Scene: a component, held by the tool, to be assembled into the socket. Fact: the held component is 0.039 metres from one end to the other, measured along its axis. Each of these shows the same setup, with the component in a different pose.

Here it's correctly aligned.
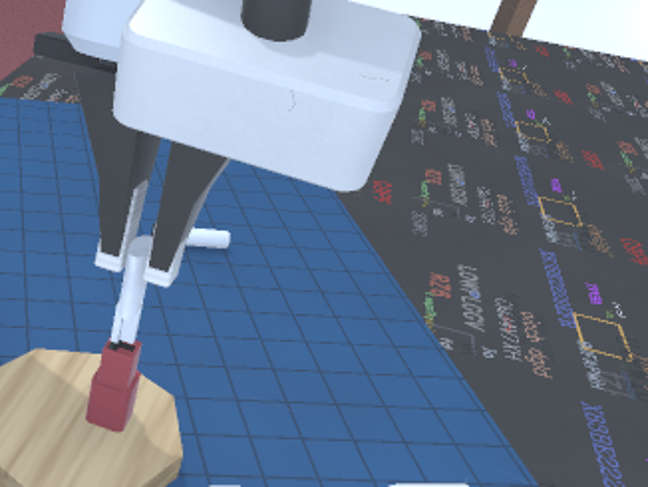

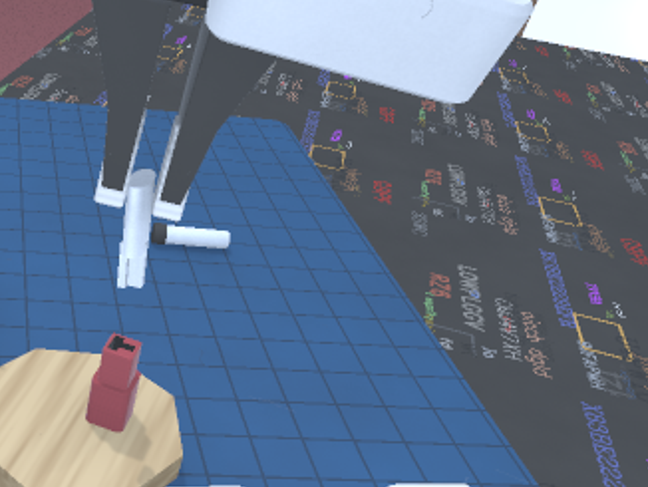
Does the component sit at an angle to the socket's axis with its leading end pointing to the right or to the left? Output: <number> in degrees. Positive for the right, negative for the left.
5
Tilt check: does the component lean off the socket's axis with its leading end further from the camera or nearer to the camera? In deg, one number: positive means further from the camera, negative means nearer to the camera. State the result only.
-1
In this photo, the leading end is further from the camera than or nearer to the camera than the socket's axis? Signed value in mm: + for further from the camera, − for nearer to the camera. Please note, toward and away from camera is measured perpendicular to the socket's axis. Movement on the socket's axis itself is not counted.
-1

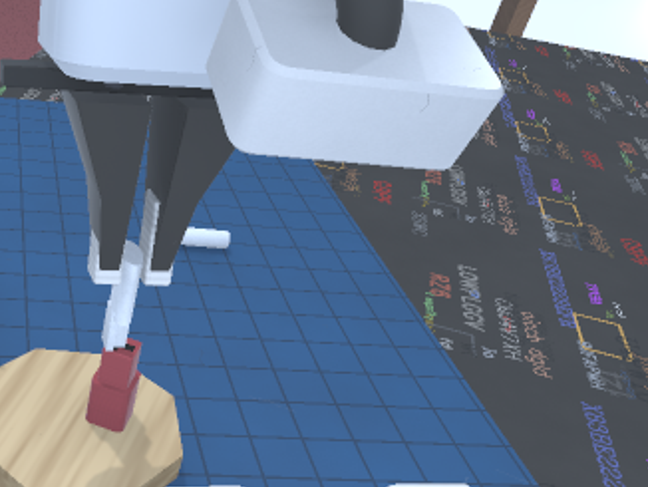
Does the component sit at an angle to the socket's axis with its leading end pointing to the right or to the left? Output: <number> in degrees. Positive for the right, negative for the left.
0
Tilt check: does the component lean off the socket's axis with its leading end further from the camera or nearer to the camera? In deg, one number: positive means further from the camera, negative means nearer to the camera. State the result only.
0
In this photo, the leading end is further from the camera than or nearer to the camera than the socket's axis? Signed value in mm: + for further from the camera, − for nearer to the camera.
-1

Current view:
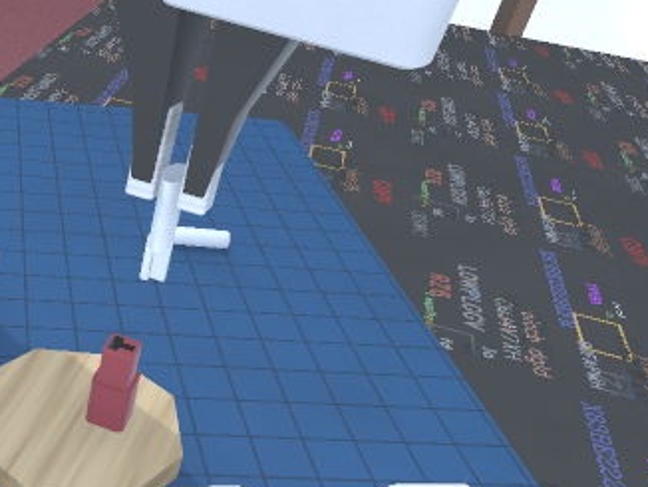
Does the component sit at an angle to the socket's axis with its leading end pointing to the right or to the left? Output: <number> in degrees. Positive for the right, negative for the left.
0
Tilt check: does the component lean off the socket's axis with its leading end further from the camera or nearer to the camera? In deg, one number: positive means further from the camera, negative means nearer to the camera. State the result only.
0
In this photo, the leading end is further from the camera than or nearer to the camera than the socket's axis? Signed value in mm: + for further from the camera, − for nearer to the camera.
3

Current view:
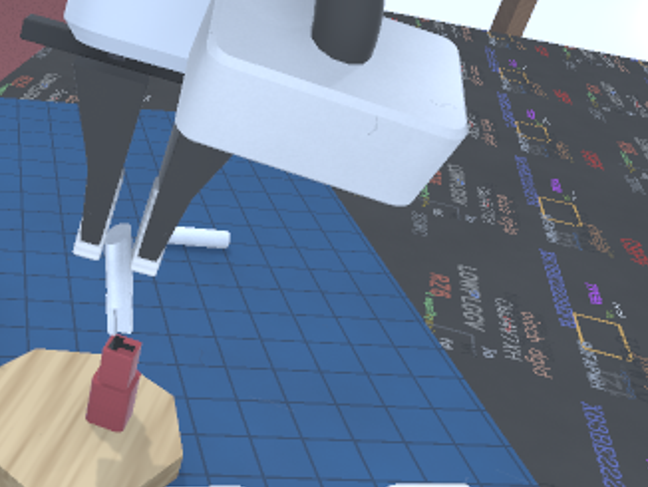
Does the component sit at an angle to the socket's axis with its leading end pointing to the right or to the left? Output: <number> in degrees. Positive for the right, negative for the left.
11
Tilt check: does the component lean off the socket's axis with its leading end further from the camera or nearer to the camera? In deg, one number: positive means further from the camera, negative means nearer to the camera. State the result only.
-1
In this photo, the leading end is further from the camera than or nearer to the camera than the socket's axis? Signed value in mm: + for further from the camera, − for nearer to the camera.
2

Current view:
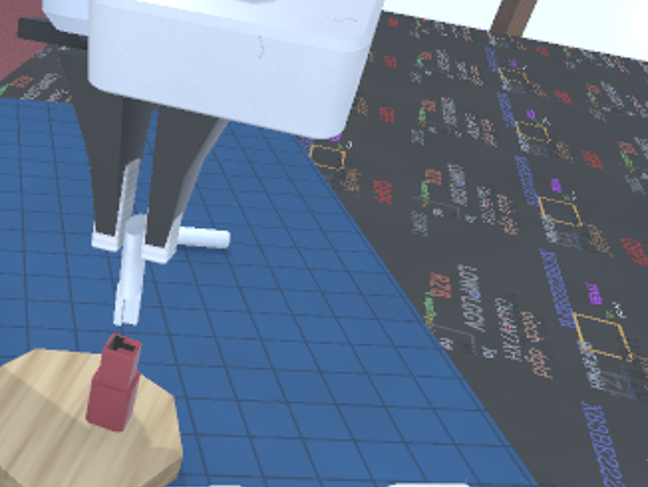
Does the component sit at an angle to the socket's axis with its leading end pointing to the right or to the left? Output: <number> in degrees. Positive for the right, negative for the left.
4
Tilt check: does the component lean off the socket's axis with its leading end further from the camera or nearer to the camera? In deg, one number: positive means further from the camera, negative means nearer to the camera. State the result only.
-1
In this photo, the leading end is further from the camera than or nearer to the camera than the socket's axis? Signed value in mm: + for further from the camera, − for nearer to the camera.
3

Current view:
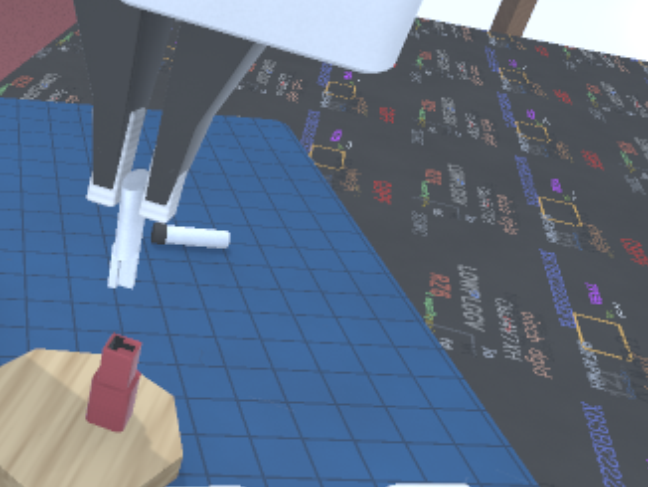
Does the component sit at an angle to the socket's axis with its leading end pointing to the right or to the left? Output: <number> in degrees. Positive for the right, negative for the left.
2
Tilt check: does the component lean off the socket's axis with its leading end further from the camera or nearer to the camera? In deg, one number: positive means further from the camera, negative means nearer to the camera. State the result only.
2
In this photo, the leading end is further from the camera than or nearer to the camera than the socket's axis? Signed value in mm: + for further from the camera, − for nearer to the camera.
-5

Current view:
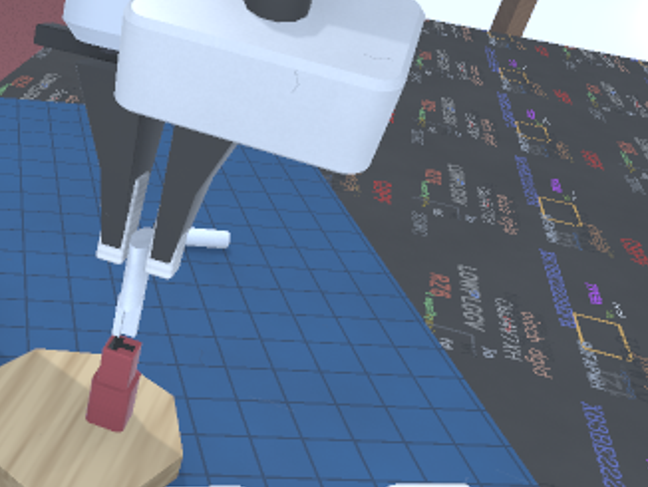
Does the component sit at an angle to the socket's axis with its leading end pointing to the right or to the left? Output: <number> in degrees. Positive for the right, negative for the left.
0
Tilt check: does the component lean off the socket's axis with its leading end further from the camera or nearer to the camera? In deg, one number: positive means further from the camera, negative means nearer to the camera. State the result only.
0
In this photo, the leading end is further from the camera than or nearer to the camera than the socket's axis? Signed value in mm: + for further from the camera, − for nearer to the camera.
0
